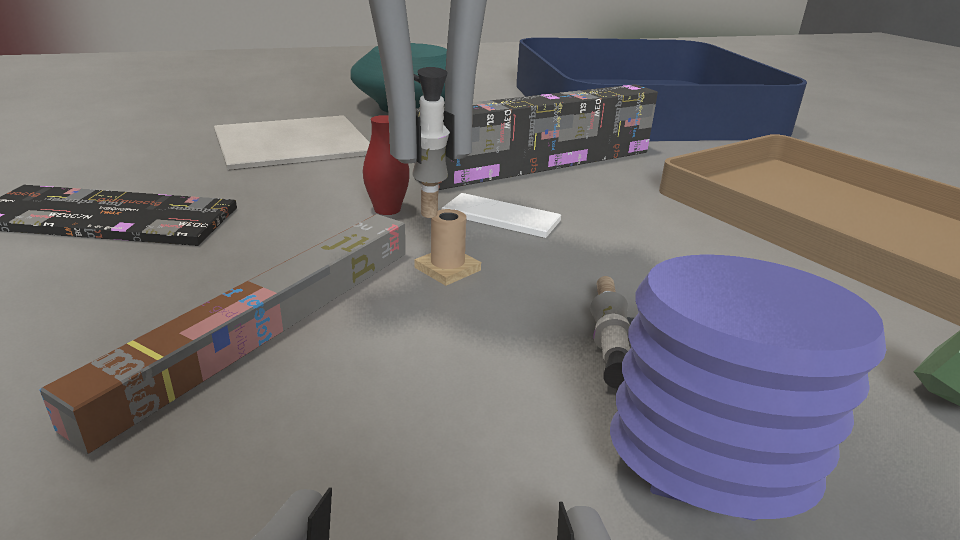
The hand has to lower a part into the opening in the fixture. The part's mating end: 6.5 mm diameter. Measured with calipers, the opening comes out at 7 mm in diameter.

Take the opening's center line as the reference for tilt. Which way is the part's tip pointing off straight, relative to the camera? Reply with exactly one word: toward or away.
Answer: away

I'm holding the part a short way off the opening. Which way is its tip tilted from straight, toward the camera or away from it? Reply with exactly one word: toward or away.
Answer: away

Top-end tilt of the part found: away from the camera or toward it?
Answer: The top end is tilted 8° toward the camera.

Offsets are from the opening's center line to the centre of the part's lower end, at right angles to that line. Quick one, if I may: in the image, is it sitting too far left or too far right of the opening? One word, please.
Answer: left

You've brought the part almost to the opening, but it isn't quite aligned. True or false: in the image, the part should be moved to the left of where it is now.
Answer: False

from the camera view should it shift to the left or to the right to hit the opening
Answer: to the right
